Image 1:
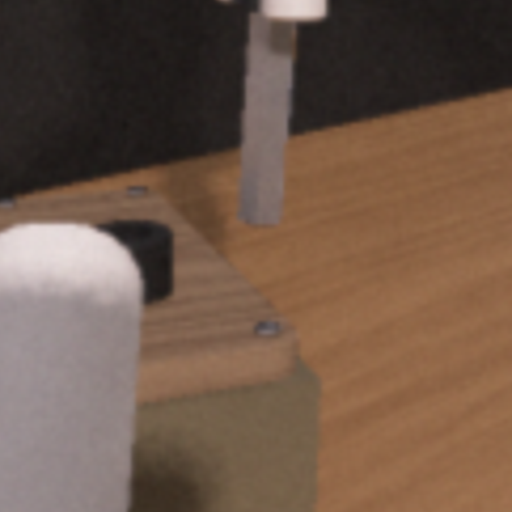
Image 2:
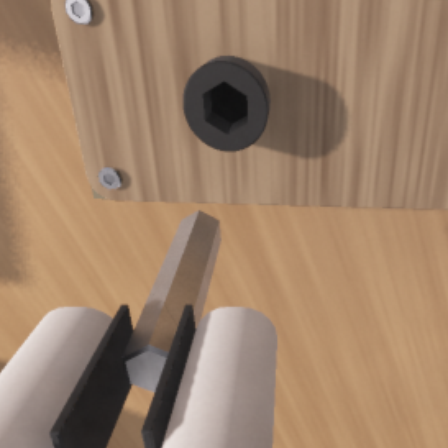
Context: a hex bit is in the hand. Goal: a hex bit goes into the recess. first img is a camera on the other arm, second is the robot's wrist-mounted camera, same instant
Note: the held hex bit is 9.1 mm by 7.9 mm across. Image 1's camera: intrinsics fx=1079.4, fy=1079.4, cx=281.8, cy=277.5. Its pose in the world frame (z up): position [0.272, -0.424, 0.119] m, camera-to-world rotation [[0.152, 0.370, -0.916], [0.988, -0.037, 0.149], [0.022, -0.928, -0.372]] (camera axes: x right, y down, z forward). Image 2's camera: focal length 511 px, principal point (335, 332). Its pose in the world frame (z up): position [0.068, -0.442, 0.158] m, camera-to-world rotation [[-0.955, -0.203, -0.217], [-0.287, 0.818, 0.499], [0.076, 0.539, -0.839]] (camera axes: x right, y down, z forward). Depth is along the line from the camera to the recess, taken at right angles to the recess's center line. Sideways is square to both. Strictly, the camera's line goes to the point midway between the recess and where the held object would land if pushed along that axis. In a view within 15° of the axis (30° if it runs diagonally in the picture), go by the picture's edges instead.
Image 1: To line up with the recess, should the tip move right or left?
Left
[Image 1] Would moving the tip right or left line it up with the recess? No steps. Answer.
Left
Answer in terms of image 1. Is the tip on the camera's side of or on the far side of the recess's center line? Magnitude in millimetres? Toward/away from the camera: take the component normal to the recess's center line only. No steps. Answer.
1.4 mm to the far side
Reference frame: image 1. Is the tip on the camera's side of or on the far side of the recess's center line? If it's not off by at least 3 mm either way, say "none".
none
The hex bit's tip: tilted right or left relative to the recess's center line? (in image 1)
Left
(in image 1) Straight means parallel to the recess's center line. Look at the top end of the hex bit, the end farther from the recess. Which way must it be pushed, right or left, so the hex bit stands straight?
Left
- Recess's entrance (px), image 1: (130, 232)
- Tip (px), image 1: (259, 220)
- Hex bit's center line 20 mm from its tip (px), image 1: (266, 119)
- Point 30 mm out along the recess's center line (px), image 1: (125, 75)
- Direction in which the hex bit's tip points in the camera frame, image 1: [-0.07, 0.93, 0.36]
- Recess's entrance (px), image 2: (225, 108)
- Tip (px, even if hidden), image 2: (202, 229)
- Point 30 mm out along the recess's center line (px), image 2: (204, 144)
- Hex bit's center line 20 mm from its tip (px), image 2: (186, 275)
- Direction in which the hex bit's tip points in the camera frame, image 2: [-0.07, -0.58, 0.81]
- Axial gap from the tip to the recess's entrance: 1.7 mm
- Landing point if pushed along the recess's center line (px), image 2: (203, 226)
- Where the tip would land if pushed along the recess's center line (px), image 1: (259, 229)
